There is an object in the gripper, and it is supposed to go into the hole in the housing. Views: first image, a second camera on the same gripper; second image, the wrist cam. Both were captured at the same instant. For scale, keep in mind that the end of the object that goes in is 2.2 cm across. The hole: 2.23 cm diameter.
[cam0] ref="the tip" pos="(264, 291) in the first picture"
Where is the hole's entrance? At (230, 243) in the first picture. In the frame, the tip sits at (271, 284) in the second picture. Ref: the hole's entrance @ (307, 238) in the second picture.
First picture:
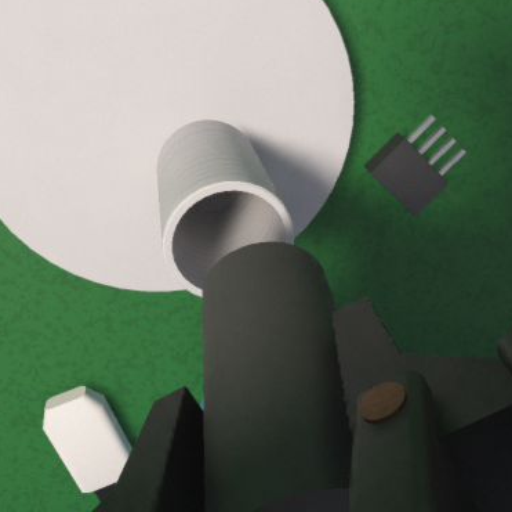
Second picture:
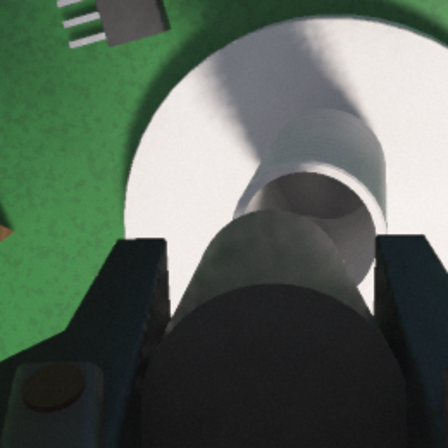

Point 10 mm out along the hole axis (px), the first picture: (237, 269)
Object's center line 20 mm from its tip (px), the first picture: (283, 390)
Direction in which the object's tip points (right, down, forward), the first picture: [-0.15, -0.53, 0.83]
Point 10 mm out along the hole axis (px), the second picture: (301, 262)
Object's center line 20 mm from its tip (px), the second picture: (272, 334)
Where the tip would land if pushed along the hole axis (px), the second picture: (288, 233)
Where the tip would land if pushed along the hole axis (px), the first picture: (245, 238)

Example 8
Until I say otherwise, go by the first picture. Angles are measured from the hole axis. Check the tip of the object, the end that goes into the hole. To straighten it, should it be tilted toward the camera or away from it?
Away from it

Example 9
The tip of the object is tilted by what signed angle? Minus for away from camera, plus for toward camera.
+10°

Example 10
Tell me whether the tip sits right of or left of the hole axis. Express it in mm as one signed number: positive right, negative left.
3

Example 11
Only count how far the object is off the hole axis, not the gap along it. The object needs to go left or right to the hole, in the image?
Left

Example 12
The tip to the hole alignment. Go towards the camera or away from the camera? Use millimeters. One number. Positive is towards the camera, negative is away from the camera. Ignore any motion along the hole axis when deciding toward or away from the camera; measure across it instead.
0

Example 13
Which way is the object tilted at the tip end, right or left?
Right

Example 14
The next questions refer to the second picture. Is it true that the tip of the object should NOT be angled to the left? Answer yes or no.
yes
